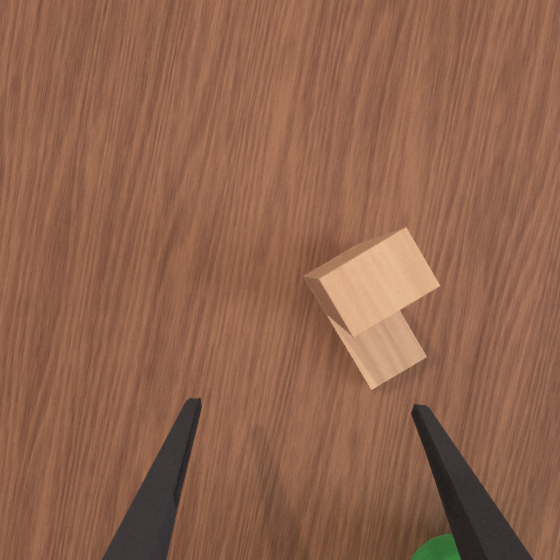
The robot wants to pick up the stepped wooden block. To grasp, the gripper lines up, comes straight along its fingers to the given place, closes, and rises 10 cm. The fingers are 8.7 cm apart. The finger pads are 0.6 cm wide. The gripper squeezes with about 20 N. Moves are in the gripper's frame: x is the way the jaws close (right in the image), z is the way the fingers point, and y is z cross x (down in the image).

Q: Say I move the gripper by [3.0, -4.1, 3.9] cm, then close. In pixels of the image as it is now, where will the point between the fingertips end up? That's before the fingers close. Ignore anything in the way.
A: [376, 274]

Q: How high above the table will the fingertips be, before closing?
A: 4.1 cm

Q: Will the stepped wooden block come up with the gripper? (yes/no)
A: yes

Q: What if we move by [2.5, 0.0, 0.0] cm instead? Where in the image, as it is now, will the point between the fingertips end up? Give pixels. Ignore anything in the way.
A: [368, 407]

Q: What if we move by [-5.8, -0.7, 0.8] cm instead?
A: [169, 375]

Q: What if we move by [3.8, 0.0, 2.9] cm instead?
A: [382, 358]

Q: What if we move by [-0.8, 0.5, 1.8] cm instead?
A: [287, 380]
